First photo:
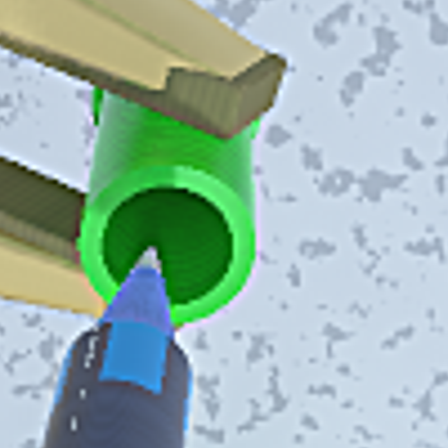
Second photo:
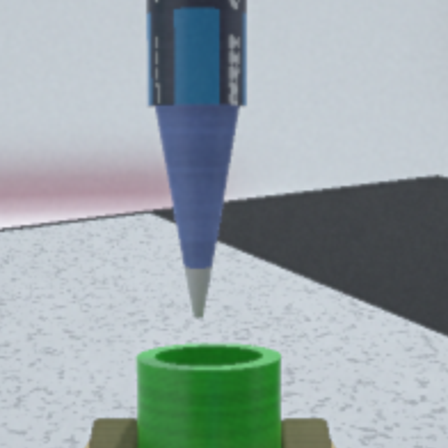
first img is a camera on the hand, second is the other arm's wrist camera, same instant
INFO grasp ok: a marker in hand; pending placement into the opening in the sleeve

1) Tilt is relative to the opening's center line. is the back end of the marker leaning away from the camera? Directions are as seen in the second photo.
no

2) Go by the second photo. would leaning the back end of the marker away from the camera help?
yes

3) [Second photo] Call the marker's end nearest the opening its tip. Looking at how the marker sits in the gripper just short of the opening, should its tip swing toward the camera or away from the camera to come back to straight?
Its tip should swing 2.6° toward the camera.

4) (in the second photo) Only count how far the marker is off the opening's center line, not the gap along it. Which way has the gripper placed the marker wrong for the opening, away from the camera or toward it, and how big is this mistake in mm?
Toward the camera, 2 mm.

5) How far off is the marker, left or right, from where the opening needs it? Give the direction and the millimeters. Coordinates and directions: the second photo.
1 mm left

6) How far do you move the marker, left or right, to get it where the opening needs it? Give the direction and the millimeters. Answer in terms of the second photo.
1 mm right
